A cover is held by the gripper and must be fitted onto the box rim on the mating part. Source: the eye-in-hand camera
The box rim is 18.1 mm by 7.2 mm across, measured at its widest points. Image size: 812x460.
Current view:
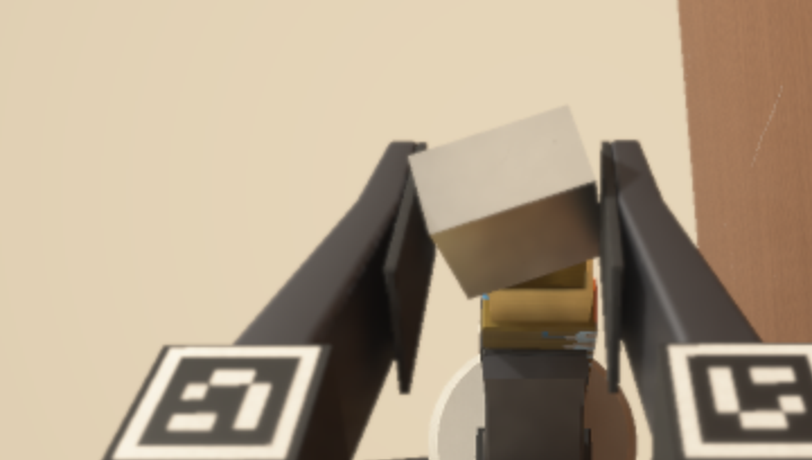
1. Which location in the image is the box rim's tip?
(541, 272)

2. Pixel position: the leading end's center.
(527, 243)

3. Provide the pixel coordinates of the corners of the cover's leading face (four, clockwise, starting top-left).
(449, 232), (583, 189), (606, 255), (468, 300)

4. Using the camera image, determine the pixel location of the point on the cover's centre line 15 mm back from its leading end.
(514, 208)

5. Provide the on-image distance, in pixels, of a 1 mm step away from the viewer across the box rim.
5.3

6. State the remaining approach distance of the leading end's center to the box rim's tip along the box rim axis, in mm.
11.9 mm

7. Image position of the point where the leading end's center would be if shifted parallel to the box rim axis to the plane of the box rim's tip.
(527, 272)

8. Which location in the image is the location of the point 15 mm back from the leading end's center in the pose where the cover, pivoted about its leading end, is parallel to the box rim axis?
(527, 202)

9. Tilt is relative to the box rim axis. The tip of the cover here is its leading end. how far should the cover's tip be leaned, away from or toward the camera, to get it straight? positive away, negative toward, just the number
-4°

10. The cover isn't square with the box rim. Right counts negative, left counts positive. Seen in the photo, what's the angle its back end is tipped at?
7°

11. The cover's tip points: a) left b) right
b

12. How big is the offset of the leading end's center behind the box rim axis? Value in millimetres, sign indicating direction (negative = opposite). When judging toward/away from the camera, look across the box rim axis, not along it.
0.0

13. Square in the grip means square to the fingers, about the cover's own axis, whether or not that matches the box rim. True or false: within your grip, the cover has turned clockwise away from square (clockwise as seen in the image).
False

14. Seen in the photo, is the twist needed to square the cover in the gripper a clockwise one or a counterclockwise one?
It's a clockwise twist.

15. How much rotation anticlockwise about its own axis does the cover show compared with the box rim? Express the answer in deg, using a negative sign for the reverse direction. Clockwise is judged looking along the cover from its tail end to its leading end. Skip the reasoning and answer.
17
